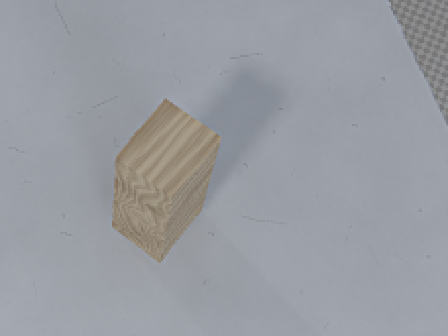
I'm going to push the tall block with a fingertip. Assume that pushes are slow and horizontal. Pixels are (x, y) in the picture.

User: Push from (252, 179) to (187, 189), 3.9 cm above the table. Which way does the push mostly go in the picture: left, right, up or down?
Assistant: left

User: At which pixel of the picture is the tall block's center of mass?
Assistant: (162, 186)

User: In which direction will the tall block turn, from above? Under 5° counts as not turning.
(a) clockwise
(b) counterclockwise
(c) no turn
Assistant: c
